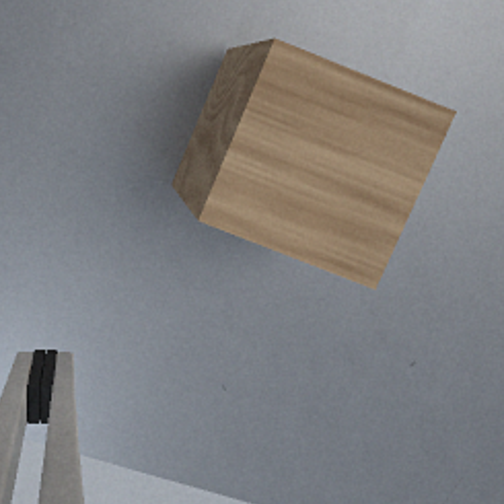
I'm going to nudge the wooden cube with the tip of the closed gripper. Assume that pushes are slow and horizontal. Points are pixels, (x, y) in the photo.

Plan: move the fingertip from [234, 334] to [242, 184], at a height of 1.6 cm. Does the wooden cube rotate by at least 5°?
Yes.
